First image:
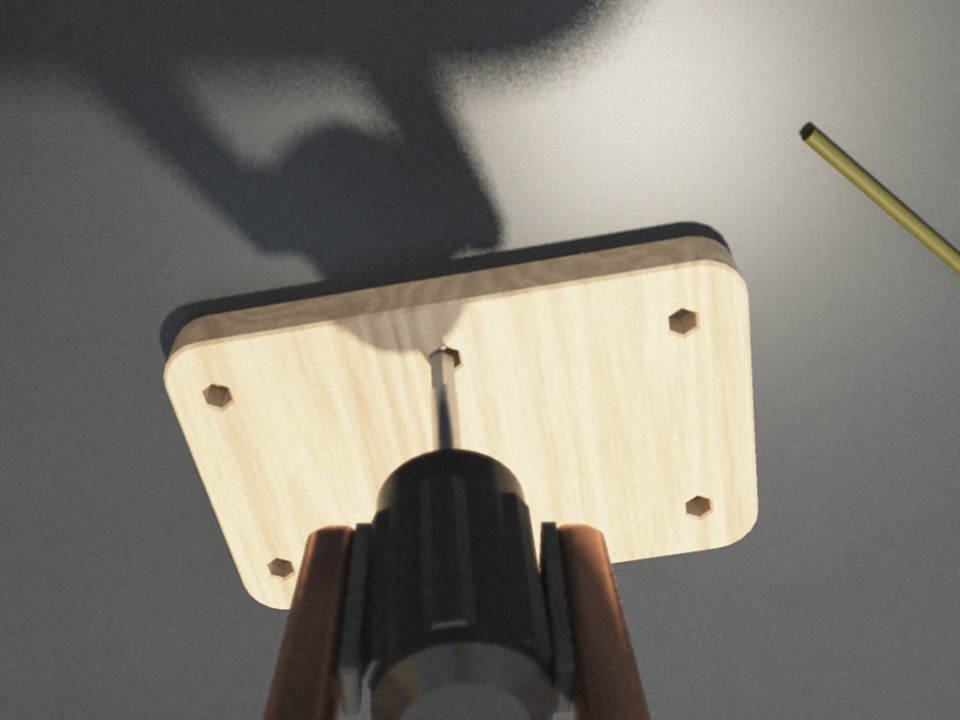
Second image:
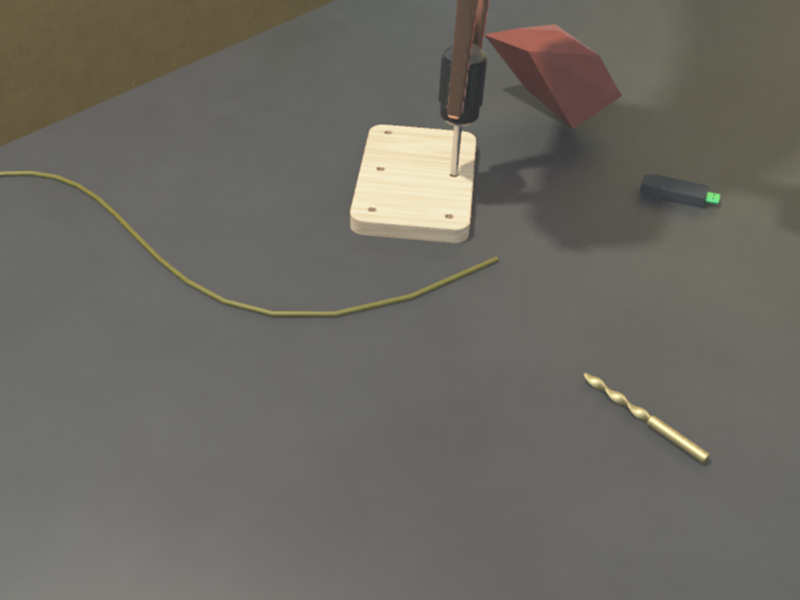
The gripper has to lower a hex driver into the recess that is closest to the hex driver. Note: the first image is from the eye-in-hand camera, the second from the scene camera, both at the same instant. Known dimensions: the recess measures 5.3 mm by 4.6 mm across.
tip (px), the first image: [441, 362]
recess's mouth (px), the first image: [446, 360]
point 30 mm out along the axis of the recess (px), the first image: [446, 473]
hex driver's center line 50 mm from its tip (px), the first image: [454, 569]
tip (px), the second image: [453, 173]
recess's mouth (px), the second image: [453, 174]
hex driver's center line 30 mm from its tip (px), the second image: [458, 126]
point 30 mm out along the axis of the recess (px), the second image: [457, 126]
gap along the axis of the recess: 0.2 mm
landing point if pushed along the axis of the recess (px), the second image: [453, 173]
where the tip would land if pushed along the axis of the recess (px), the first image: [441, 361]
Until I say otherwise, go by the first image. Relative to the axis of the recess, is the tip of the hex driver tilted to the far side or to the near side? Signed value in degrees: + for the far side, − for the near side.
1
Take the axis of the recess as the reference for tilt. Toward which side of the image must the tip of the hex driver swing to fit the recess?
Right
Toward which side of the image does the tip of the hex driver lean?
Left
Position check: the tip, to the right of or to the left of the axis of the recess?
left
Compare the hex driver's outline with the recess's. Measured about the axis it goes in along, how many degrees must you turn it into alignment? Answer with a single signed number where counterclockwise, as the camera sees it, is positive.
+10 degrees
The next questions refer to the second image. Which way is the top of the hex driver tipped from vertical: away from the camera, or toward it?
toward
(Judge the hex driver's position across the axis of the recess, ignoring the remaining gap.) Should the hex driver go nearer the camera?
Yes
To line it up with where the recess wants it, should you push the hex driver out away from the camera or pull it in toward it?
Pull in
